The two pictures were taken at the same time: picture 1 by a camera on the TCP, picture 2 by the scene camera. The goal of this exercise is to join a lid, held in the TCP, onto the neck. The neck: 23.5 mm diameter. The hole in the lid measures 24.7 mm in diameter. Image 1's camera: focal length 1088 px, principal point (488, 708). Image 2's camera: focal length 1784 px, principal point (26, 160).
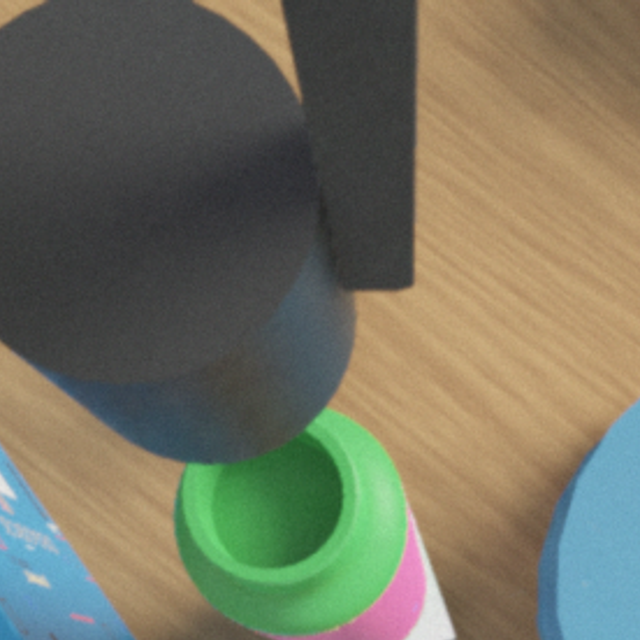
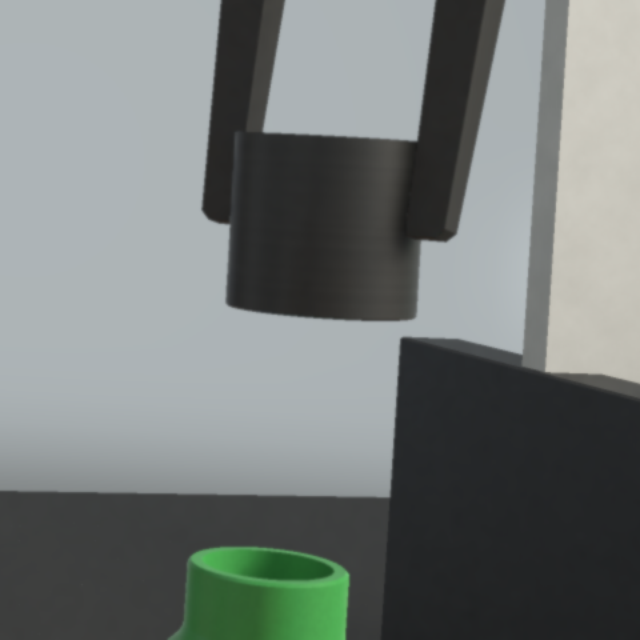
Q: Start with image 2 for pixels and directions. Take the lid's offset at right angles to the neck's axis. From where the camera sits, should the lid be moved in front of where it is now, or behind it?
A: in front

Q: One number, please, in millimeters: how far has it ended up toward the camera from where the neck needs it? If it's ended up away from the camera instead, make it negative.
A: -8.0 mm

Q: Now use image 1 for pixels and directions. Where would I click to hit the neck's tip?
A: (269, 495)

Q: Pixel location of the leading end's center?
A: (208, 317)

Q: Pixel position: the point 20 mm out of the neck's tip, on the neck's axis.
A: (237, 458)

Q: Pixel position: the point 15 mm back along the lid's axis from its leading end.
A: (165, 251)

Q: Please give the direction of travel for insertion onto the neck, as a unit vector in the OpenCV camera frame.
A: [-0.02, 0.01, 1.00]

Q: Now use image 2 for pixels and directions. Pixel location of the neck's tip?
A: (268, 564)

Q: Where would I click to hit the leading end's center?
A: (320, 311)

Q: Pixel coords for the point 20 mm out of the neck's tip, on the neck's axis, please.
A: (276, 428)

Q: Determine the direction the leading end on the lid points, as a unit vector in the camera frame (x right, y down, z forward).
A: [-0.06, 1.00, 0.01]

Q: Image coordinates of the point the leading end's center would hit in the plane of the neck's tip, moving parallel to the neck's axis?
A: (304, 556)

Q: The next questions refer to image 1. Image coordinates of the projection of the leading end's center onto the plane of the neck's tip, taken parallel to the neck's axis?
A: (275, 421)

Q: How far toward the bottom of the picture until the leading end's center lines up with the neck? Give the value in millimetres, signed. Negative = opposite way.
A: 9.6

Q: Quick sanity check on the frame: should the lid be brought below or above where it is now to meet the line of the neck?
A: Below

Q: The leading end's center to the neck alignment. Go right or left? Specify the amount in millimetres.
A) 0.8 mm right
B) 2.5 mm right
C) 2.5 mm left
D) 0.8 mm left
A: D
